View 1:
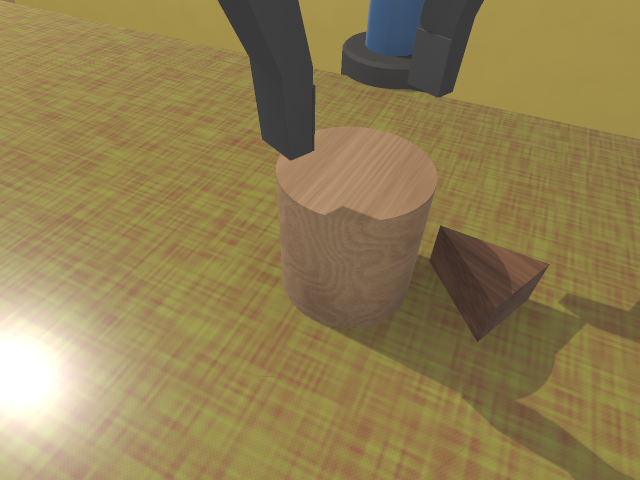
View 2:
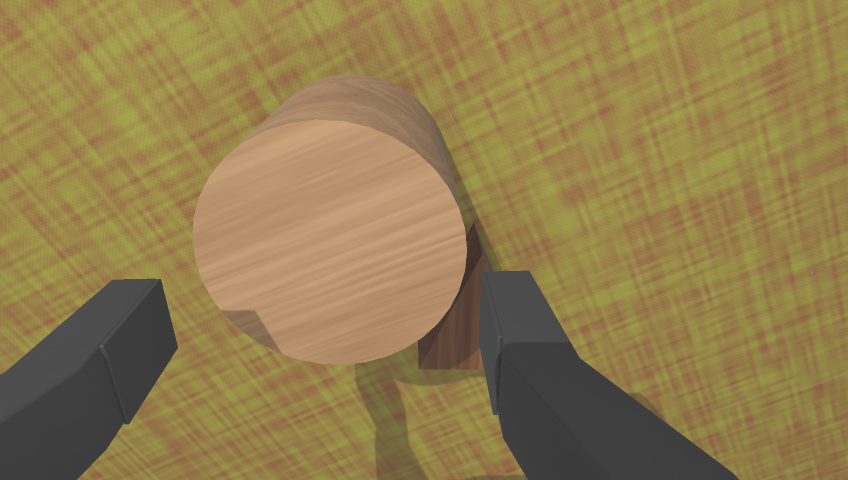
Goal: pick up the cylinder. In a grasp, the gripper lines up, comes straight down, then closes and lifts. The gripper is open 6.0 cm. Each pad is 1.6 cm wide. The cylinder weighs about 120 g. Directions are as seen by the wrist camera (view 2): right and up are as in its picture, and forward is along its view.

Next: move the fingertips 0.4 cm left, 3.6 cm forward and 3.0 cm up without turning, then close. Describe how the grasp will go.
A finger hits the cylinder on the way in.

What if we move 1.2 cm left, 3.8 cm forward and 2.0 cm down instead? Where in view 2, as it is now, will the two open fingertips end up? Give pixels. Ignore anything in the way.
(192, 371) and (420, 365)

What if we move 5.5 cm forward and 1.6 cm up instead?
(257, 234) and (460, 230)

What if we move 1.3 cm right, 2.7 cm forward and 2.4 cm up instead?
(277, 202) and (522, 197)

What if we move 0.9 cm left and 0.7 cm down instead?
(125, 352) and (435, 345)
